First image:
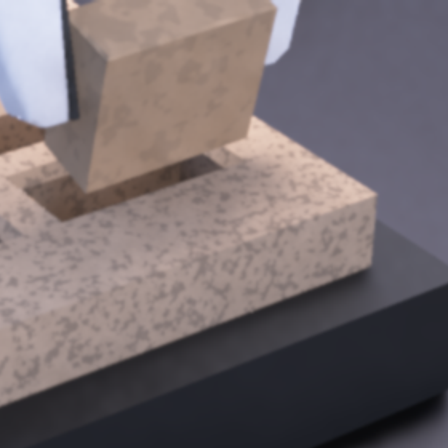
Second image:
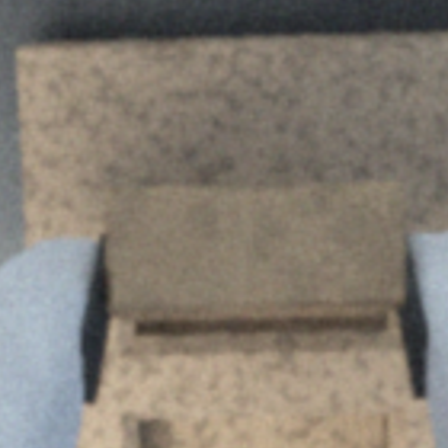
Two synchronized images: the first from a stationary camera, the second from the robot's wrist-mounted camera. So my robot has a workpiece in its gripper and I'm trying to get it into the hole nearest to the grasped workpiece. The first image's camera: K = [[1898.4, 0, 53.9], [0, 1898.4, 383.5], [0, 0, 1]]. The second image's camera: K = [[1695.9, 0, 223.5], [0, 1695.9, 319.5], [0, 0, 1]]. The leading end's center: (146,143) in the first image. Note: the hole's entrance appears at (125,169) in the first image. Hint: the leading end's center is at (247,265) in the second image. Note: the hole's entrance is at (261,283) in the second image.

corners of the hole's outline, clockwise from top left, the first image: (20,178), (181,127), (228,159), (65,213)
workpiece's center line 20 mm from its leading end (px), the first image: (170,13)
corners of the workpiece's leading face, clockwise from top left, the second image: (116,215), (376,209), (379,315), (118,321)
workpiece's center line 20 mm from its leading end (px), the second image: (255,247)
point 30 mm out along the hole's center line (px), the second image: (269,360)
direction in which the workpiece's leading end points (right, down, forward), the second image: [-0.02, 0.04, 1.00]
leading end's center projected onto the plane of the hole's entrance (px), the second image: (247,256)
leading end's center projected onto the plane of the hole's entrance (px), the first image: (145,174)

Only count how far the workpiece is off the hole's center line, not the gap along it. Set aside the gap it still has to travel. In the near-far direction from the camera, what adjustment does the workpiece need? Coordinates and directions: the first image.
Move it farther from the camera.

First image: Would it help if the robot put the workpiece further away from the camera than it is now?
Yes

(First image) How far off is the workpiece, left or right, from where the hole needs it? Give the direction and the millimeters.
3 mm right

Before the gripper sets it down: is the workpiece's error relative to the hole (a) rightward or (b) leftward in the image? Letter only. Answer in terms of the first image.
a

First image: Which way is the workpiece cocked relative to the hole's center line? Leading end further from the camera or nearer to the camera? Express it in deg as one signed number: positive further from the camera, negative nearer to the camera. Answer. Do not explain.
13

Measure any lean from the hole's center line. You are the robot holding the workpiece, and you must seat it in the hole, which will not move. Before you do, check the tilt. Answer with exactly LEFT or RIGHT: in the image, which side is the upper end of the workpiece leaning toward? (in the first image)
RIGHT

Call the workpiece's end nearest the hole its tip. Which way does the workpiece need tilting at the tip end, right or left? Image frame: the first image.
Right
